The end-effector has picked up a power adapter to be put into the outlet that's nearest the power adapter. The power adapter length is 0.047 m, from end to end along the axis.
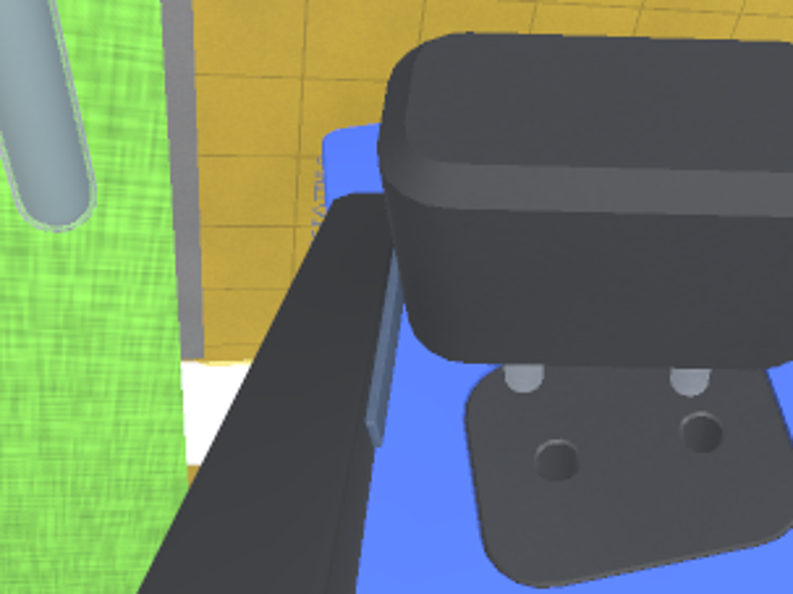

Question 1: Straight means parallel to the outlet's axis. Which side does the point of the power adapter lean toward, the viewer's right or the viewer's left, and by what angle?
The viewer's left, 2.3°
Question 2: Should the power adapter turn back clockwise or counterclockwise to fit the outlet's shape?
counterclockwise
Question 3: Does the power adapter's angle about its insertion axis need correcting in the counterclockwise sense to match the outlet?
Yes.
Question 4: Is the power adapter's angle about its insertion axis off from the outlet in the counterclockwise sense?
No.
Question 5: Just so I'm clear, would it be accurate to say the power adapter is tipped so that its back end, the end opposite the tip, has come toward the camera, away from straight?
Yes
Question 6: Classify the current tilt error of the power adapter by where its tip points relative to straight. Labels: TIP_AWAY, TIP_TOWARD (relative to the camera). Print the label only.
TIP_AWAY
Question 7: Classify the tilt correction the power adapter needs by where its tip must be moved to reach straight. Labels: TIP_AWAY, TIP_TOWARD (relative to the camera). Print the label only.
TIP_TOWARD
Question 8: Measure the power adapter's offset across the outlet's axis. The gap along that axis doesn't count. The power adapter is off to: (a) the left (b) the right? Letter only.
a
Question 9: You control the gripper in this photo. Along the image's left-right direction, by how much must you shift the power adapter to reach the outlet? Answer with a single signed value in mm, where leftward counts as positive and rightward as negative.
-3.0 mm
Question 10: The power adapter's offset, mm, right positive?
-3.0 mm
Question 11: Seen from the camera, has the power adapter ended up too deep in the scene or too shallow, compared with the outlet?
Too shallow
